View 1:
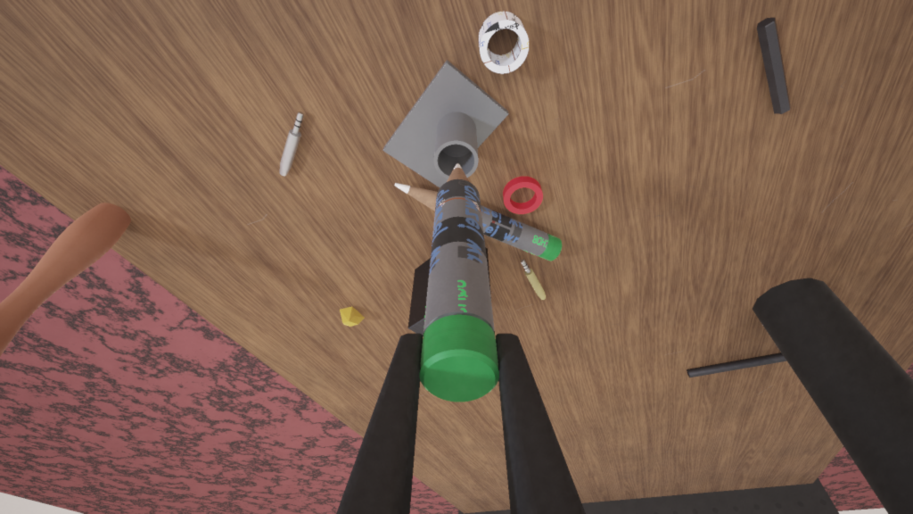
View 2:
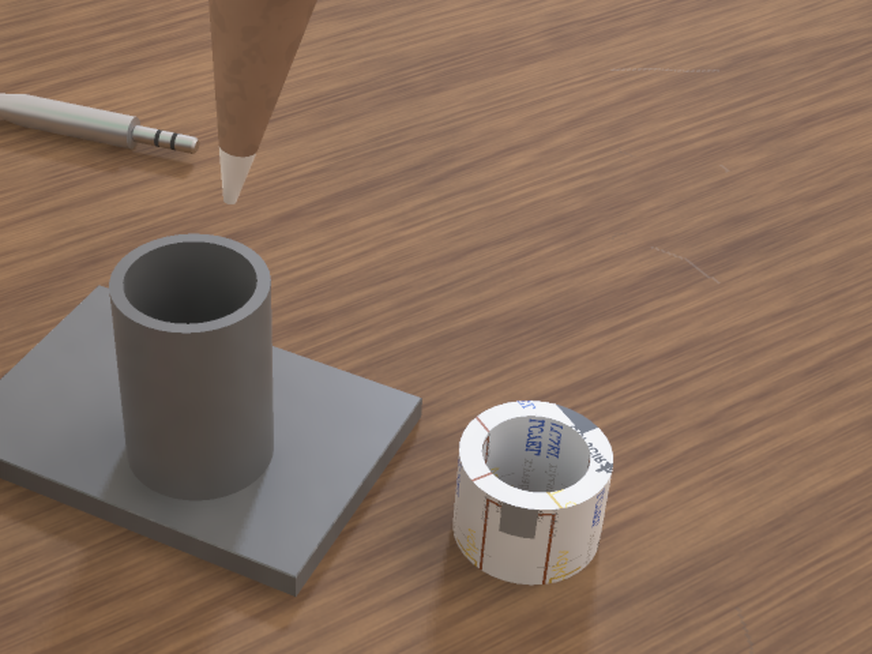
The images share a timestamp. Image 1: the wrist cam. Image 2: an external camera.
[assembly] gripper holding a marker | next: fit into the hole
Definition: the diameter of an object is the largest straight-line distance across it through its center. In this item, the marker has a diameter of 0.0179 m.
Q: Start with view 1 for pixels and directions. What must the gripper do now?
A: Tilt the marker's back end 9 degrees farther from the camera, pivoting on its leading end. Shift the marker 1.0 mm left and 6.1 mm farther from the camera. Then guide it straight in.
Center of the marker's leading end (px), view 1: [457, 165]
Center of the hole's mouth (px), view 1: [456, 161]
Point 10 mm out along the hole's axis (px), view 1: [455, 171]
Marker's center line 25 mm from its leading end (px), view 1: [458, 187]
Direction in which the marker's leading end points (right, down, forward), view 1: [0.00, -0.57, 0.82]
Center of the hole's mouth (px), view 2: [190, 281]
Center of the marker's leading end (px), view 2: [229, 200]
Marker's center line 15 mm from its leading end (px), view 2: [244, 109]
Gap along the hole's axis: 14.4 mm
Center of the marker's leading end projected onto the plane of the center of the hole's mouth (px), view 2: [233, 281]
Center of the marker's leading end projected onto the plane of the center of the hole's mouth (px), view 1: [458, 150]
